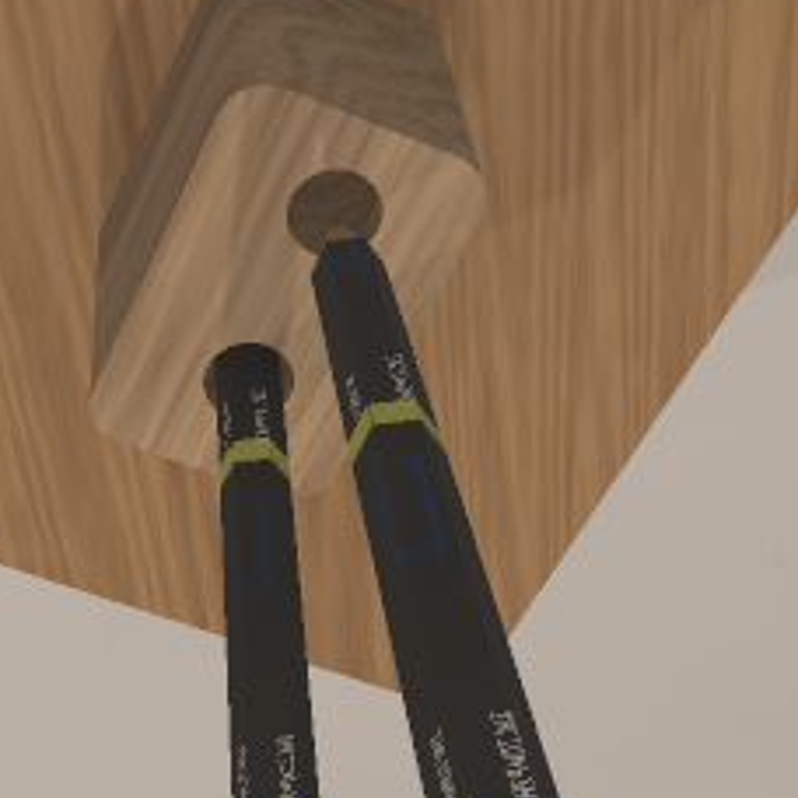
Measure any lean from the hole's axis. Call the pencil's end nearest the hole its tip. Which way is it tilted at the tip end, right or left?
left
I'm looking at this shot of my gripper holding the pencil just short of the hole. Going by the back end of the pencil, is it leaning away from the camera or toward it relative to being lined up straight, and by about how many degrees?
Toward the camera, 9°
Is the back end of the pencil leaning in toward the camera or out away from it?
toward
